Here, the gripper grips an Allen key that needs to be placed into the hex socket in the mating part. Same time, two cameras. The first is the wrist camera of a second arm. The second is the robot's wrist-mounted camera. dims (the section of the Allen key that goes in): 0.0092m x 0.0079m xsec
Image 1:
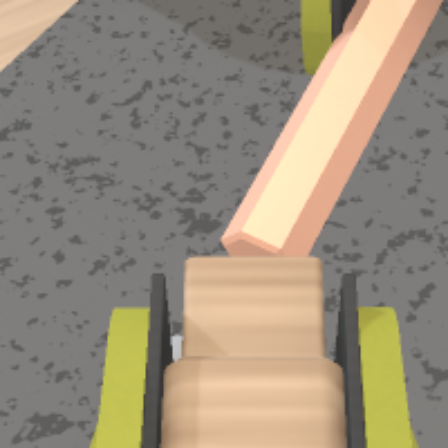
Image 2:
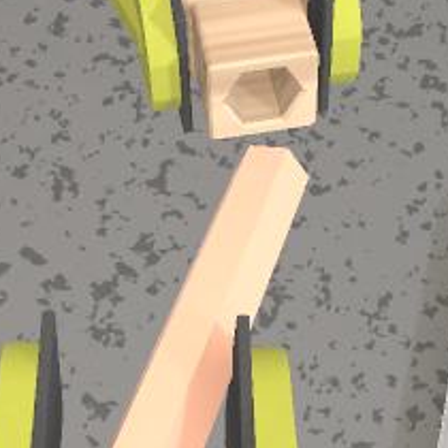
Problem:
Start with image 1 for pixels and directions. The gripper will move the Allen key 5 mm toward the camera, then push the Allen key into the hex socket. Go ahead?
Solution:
No. Swing the Allen key's tail end 26 deg left and 9 deg away from the camera, pivoting on its tip. Twist it 6 deg clockwise, as seen from its tail end. Then make that move, and push it straight in.
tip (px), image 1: (256, 261)
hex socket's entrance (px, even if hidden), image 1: (253, 290)
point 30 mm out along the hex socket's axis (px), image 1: (253, 78)
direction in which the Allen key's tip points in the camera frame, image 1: [-0.44, 0.80, -0.41]
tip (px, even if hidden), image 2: (272, 171)
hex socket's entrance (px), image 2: (263, 98)
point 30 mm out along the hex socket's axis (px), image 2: (318, 290)
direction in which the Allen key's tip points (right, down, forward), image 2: [0.31, -0.69, 0.65]
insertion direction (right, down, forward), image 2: [-0.15, -0.80, 0.59]
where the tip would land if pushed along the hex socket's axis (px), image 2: (260, 128)
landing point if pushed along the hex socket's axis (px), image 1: (256, 318)

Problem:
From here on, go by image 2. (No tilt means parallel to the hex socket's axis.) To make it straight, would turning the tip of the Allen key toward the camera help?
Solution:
Yes

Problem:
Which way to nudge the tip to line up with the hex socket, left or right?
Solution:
right

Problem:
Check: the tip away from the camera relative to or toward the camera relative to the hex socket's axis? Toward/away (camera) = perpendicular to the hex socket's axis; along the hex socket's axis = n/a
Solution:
away

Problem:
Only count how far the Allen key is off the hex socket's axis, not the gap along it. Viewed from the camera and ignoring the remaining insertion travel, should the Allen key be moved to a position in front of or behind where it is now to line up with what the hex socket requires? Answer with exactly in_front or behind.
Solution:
in_front
